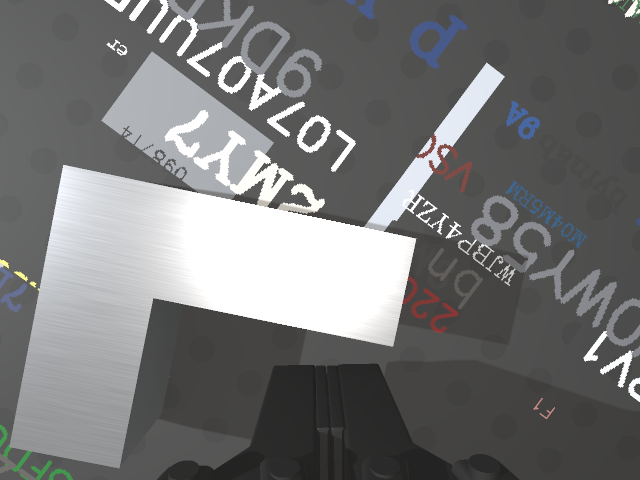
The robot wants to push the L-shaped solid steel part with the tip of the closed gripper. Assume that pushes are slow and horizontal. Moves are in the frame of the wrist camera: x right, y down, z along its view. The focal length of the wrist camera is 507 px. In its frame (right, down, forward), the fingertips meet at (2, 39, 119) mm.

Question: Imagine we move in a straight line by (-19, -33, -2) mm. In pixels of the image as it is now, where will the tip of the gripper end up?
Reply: (243, 266)

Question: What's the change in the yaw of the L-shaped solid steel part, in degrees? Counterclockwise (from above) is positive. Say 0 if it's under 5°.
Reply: 29
